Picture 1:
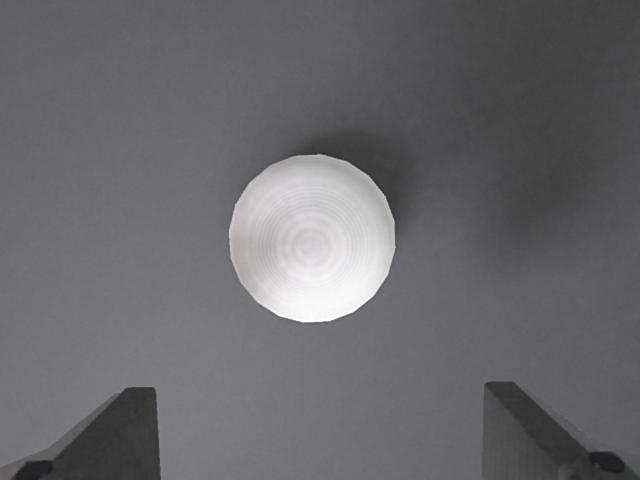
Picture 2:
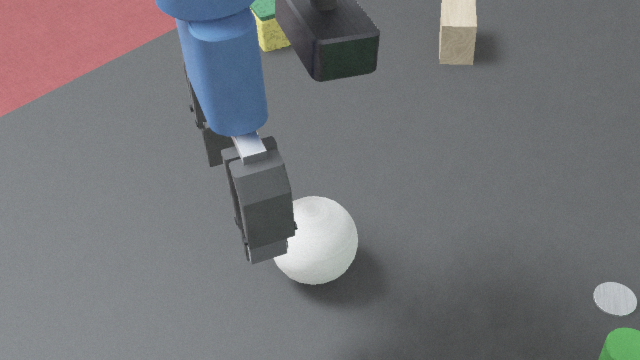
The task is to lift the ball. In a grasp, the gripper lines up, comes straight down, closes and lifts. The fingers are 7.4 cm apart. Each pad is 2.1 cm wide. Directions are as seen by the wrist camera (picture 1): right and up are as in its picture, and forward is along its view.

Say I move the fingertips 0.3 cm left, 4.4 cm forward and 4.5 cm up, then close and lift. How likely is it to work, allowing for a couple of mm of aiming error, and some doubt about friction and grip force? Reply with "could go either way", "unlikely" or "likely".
likely
